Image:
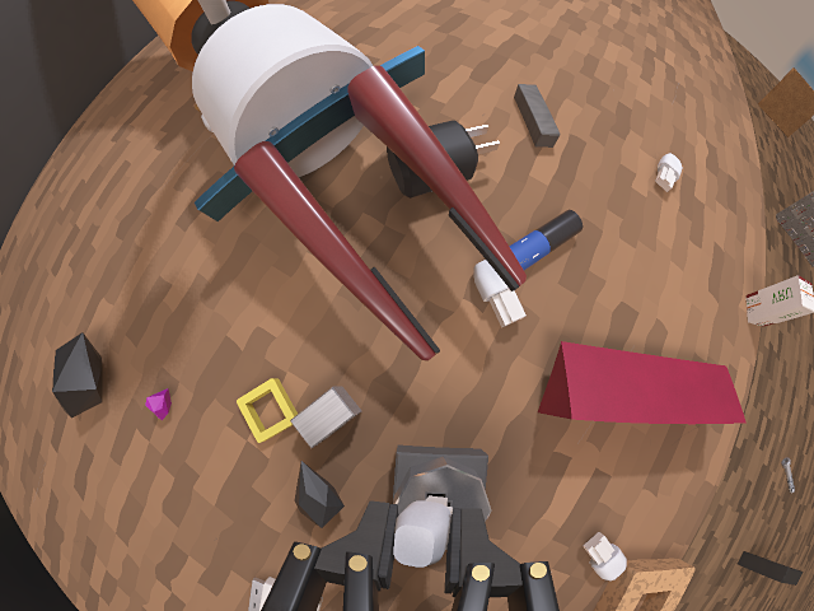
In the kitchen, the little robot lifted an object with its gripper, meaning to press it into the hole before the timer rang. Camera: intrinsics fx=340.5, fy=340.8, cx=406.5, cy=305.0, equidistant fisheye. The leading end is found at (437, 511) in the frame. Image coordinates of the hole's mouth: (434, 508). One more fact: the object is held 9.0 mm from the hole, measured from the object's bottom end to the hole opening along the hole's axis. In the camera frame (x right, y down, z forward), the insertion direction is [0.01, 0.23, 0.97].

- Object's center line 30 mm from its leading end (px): (415, 543)
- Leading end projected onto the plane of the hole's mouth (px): (435, 503)
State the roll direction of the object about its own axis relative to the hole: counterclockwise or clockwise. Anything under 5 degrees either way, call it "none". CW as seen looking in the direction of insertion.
none
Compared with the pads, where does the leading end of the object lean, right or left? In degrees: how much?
Right, 11 degrees
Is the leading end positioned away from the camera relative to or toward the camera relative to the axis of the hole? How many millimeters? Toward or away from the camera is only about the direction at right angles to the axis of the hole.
Toward, 2.0 mm
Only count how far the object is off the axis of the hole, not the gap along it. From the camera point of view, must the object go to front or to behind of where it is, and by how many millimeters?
To behind, 2.0 mm
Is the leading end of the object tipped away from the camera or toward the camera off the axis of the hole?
Away
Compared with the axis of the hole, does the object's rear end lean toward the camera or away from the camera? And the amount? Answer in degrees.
Toward, 6 degrees
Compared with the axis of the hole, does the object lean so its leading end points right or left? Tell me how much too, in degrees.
Right, 15 degrees
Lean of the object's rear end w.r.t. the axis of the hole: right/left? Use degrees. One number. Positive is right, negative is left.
-15
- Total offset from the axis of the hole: 2.1 mm
